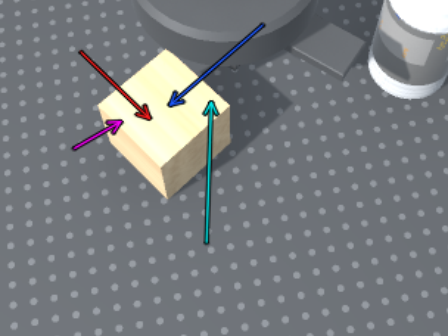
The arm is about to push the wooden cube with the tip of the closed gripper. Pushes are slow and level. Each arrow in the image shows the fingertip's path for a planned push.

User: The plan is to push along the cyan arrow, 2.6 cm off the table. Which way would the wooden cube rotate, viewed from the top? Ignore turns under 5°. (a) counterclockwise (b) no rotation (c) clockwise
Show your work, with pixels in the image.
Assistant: The push goes from [206, 242] to [211, 102].
In the image, it goes mostly up.
The center of mass is at [167, 124]. Projected to the push's height, it's at [166, 120].
The push's line passes right of the center of mass.
Pushing up, right of the center of mass, turns it counterclockwise.
Answer: a
